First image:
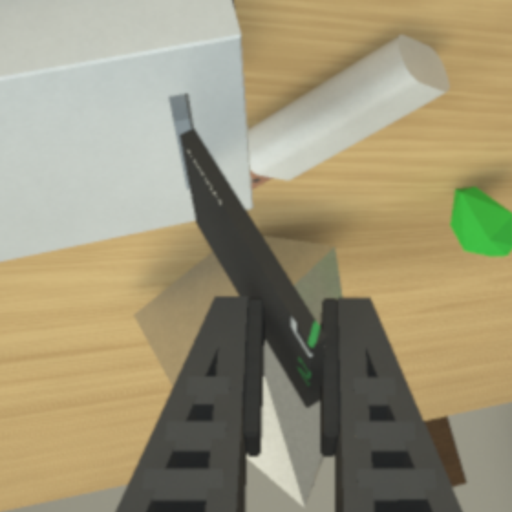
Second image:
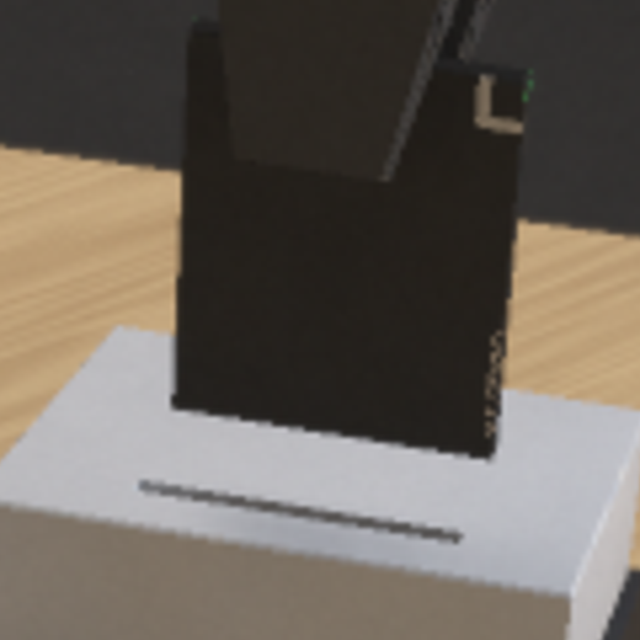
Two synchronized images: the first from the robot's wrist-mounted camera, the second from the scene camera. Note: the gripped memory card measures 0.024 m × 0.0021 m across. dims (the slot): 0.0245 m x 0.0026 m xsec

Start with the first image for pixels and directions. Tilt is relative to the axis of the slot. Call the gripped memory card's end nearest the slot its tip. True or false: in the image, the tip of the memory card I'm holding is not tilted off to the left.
False
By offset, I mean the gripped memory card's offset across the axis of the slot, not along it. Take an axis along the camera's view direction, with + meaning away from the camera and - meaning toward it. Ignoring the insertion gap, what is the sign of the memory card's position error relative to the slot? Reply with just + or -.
-
